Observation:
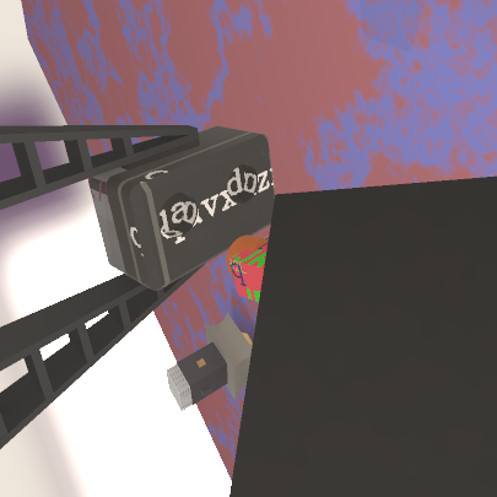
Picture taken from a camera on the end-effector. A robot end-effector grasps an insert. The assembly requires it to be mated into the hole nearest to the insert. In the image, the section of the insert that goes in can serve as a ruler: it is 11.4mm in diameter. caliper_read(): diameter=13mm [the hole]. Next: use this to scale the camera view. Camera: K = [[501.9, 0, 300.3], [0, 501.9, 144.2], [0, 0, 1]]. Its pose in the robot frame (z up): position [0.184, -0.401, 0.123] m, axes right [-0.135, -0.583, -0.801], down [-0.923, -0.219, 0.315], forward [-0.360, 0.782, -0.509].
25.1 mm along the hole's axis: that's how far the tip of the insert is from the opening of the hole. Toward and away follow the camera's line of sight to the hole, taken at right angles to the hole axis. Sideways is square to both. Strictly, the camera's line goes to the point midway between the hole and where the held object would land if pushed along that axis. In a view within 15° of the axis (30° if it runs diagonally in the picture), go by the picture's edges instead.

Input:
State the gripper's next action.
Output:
Swing the insert's tail end 5° down in the image and 5° farther from the camera, pivoting on its tip. Shift the insert 3.9 mm up in the image and 4.4 mm closer to the camera. Then guide it straight in.
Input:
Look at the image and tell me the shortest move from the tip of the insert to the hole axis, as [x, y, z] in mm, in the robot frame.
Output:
[5.8, -0.1, 0.3]
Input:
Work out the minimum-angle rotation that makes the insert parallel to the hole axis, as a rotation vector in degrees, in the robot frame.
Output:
[0, 2, -7]
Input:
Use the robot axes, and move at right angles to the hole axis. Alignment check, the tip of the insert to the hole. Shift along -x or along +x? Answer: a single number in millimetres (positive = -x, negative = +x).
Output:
-5.8
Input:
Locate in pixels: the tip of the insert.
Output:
(243, 257)
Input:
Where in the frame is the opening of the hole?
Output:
(179, 214)
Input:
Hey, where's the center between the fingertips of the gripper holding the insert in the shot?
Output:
(350, 270)
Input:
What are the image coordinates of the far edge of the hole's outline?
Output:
(195, 221)
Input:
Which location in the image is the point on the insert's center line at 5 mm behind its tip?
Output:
(256, 260)
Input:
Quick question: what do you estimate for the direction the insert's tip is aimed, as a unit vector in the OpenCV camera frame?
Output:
[-0.73, -0.02, 0.69]
